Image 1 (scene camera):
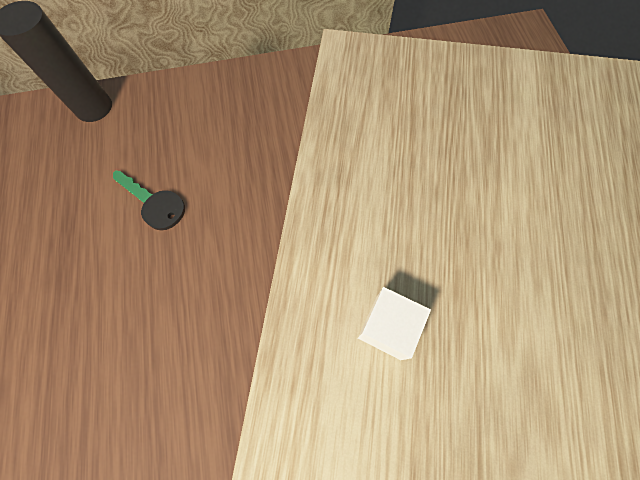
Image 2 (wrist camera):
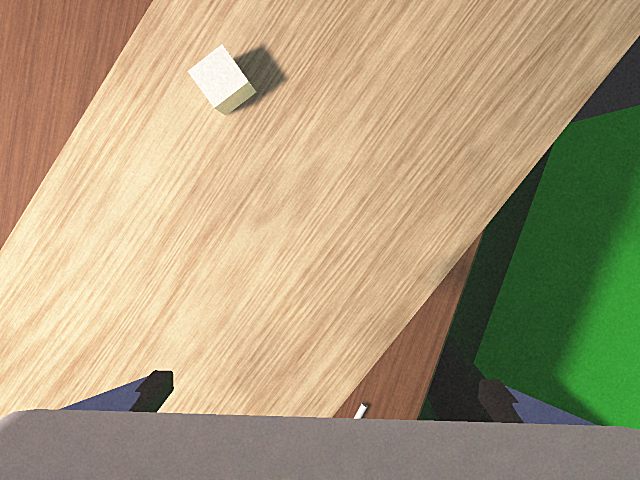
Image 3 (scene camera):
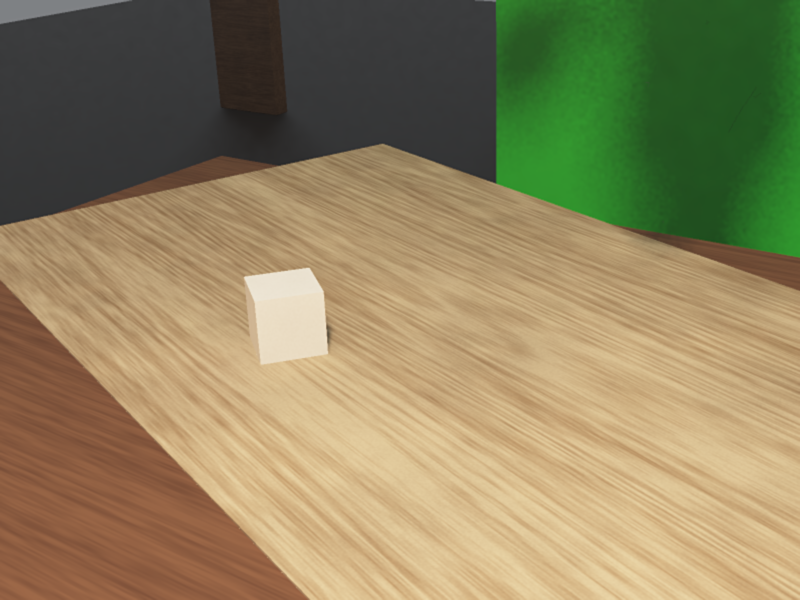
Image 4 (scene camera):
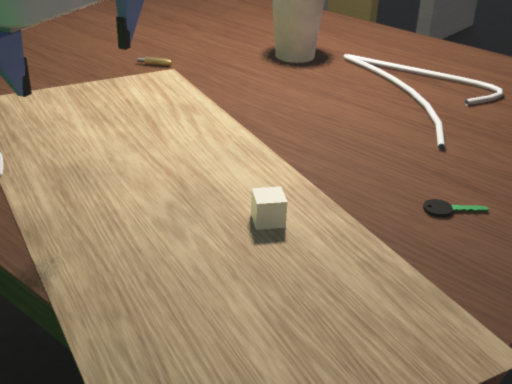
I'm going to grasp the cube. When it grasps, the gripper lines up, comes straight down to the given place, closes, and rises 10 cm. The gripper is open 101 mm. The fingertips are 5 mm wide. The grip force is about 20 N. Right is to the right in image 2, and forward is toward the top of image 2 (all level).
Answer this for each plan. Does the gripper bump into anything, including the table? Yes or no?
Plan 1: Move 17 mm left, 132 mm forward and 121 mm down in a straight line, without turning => Yes
